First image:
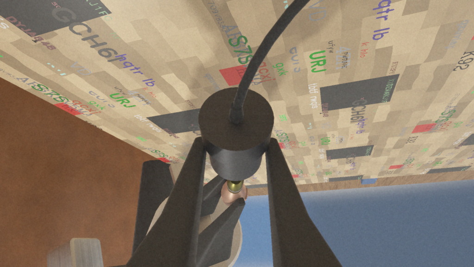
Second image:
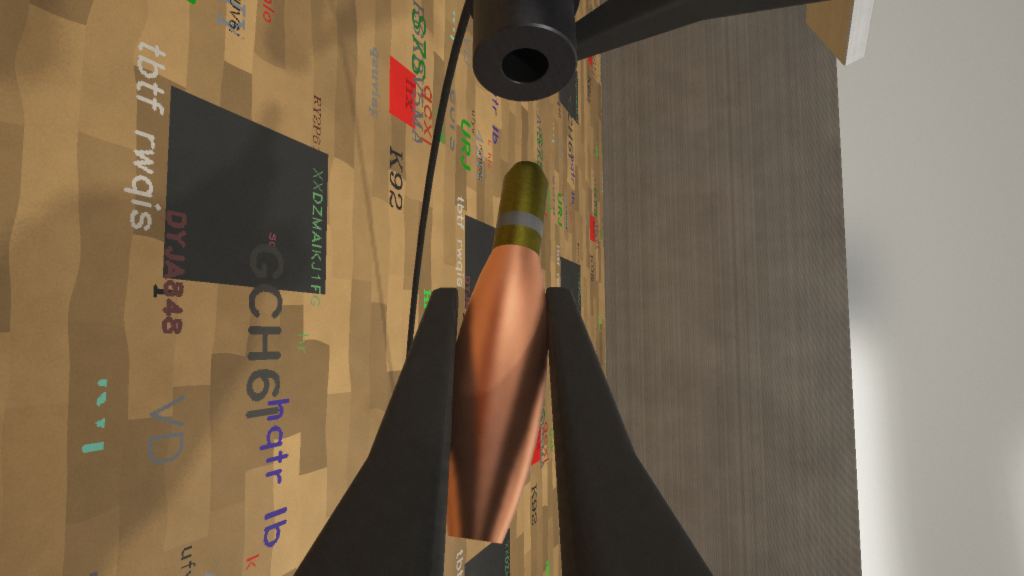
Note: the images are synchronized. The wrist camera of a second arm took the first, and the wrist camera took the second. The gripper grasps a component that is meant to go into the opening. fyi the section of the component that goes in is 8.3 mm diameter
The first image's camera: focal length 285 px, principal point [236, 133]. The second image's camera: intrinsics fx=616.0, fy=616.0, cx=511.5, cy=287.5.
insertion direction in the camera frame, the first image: [0.01, -0.50, -0.87]
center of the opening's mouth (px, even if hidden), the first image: [235, 156]
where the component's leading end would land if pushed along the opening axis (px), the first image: [236, 156]
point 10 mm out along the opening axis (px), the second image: [525, 105]
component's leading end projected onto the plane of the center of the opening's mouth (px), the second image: [525, 66]
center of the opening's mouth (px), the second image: [524, 66]
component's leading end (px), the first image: [235, 178]

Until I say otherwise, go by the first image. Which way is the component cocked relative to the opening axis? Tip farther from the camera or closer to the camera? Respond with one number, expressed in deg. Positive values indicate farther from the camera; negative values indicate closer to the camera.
-8

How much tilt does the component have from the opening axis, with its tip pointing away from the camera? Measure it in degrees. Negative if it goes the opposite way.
-8
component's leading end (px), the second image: [527, 169]
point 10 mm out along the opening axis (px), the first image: [235, 166]

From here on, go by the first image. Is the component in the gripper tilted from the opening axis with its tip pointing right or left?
right

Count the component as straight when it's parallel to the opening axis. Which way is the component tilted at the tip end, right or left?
Right
